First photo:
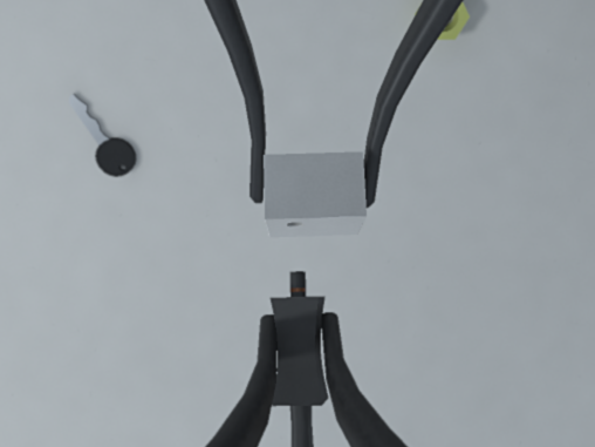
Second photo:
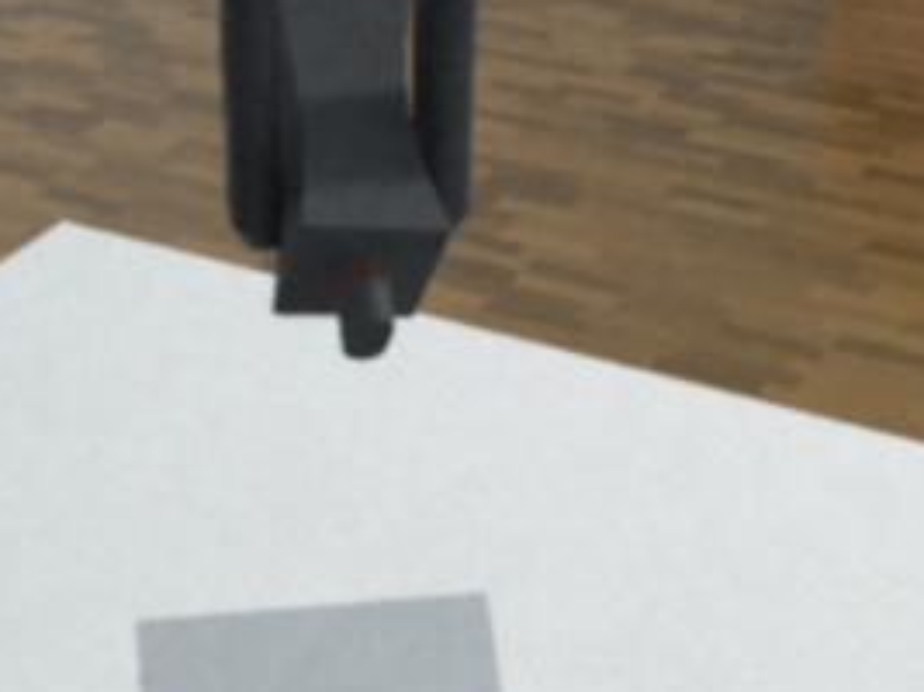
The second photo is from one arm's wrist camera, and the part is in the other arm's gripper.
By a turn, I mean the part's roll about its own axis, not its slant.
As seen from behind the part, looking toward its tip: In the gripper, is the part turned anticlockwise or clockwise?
anticlockwise
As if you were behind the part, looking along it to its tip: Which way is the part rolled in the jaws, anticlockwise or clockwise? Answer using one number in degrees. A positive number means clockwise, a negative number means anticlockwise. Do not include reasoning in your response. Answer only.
-10
